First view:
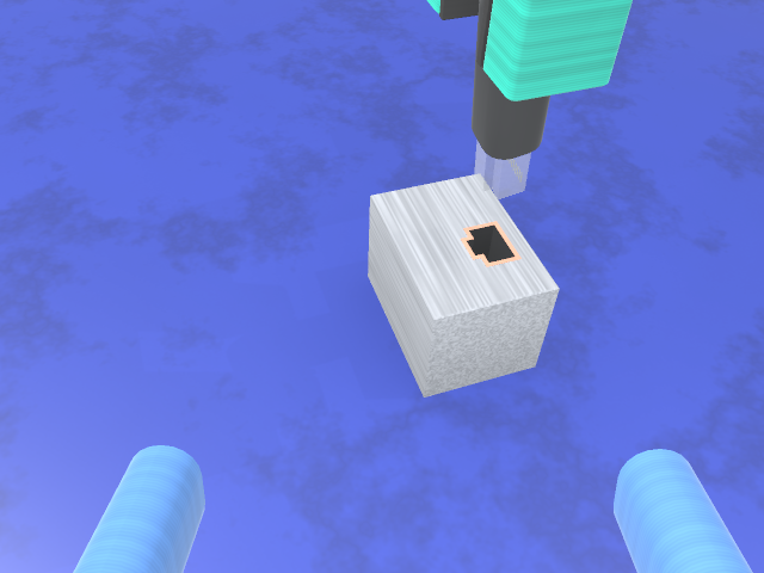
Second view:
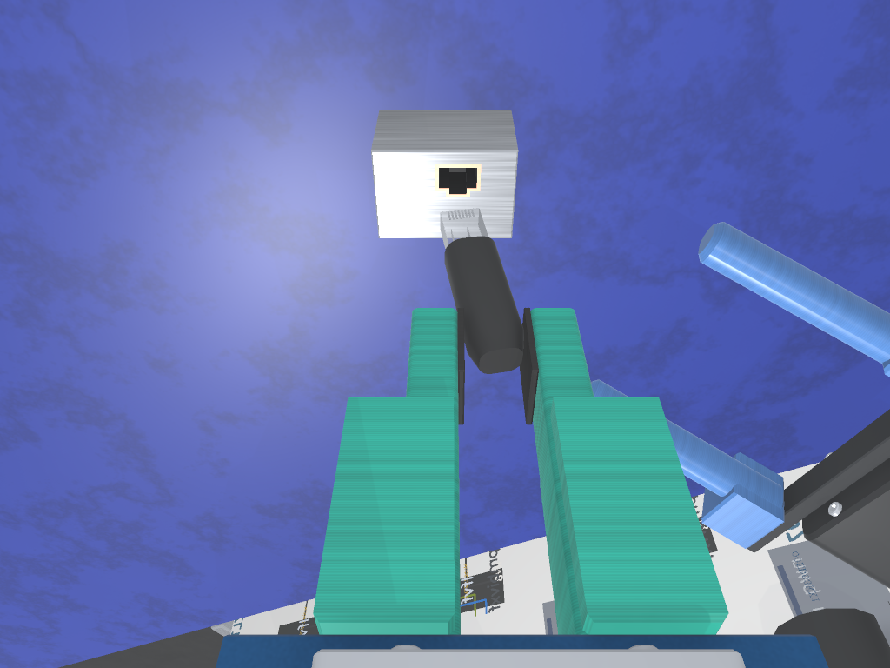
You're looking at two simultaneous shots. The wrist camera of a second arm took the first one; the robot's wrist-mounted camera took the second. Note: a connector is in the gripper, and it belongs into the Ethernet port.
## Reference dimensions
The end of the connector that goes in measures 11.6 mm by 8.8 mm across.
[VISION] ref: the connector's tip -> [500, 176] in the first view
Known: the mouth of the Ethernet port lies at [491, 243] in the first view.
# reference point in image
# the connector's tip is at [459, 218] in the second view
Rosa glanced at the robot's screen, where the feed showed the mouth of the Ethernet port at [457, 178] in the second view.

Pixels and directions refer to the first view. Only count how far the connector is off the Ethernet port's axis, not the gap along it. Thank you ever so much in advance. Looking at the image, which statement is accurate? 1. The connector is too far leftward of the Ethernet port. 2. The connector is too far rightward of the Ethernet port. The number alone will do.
1
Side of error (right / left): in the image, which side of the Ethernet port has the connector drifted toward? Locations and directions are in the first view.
Left
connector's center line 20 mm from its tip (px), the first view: [508, 116]
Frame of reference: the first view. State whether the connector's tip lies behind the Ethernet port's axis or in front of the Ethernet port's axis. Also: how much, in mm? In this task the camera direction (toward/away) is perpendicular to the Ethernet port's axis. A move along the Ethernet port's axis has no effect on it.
in front, 1 mm
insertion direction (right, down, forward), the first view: [-0.03, 0.68, 0.73]
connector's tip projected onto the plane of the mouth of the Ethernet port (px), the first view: [487, 245]
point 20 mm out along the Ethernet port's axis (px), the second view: [458, 210]
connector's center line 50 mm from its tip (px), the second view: [498, 350]
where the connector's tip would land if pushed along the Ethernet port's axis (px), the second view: [458, 181]
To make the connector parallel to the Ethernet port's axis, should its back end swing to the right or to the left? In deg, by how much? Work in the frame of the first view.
right, 2°
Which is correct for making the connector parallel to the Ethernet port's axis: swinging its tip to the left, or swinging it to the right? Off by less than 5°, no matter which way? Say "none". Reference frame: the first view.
none
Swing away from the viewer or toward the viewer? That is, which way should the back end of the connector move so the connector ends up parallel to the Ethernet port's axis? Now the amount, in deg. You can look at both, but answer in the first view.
away, 14°
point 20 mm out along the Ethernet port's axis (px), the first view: [504, 181]
